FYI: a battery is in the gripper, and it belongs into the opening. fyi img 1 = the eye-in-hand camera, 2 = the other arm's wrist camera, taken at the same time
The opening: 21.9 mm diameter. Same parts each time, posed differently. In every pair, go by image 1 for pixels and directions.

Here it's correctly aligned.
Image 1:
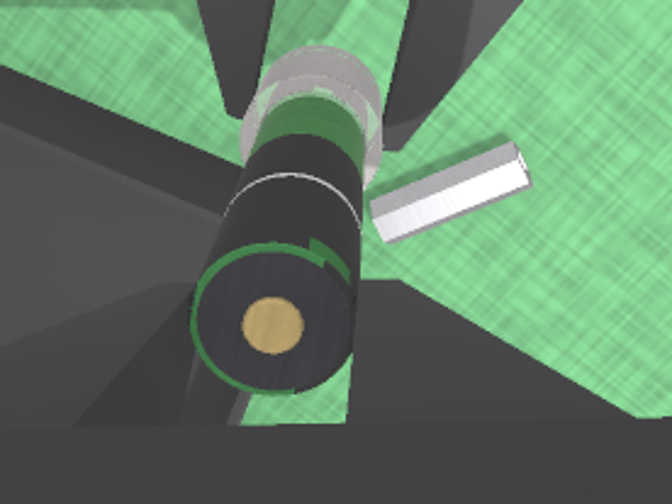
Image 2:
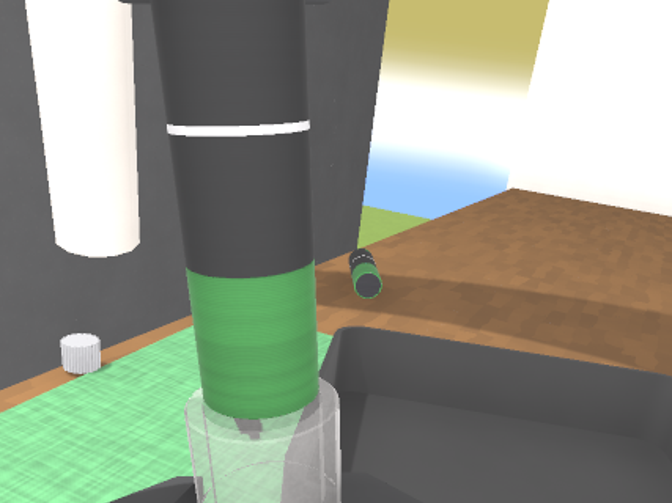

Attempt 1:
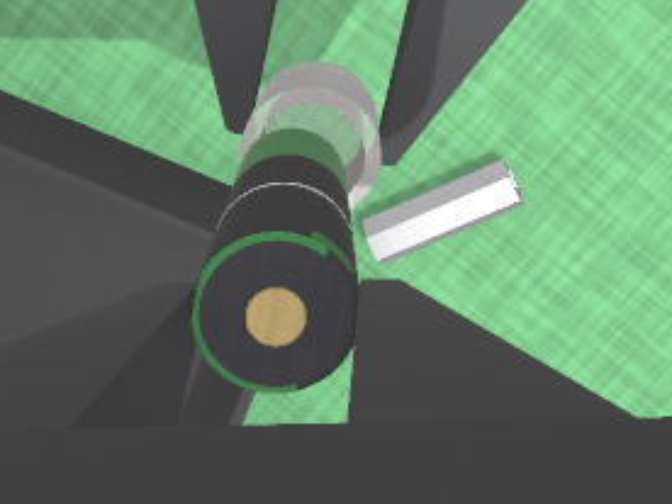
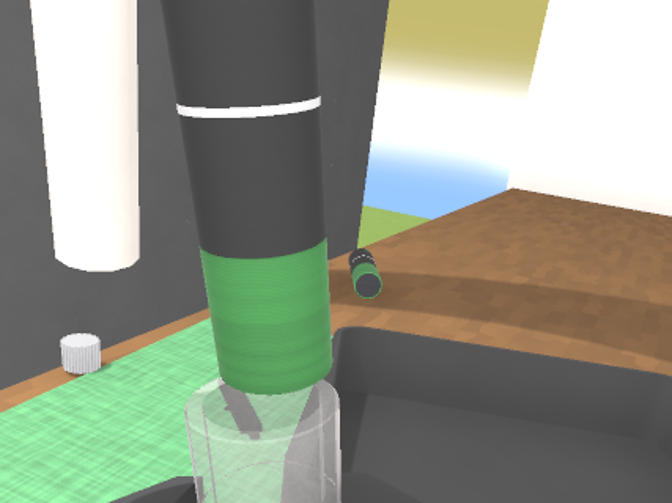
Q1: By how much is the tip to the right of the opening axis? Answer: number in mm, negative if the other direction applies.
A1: -3
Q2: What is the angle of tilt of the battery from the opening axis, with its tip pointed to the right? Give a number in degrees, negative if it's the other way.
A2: -1
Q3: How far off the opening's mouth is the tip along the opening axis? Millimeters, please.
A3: 5 mm

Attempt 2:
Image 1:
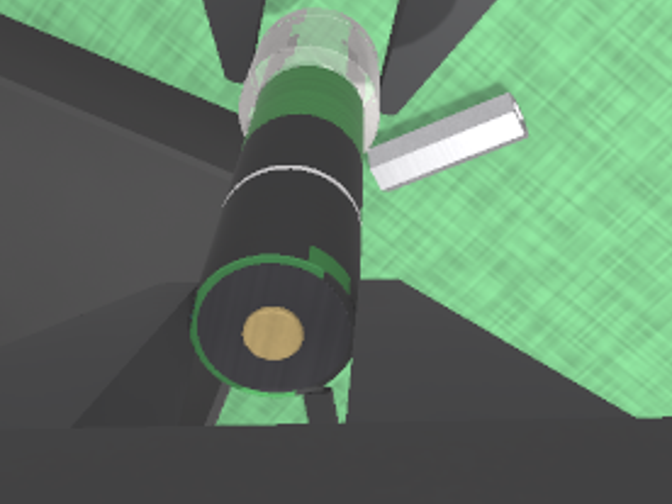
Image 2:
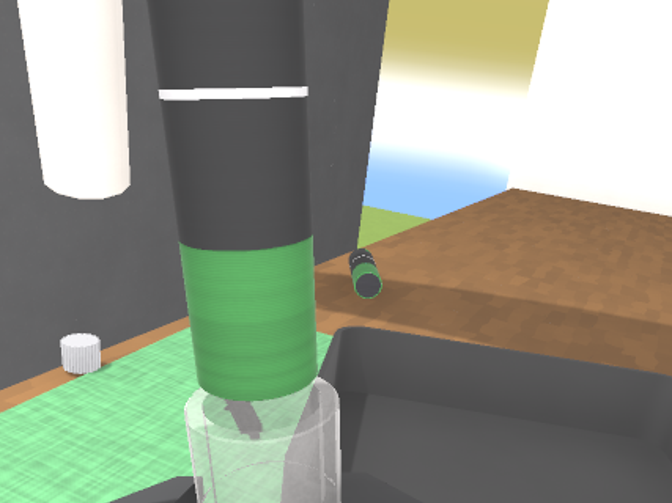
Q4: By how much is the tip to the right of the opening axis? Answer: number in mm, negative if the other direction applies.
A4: 0
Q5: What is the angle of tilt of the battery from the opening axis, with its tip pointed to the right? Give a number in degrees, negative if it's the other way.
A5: 0
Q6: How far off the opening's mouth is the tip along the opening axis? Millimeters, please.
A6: 6 mm
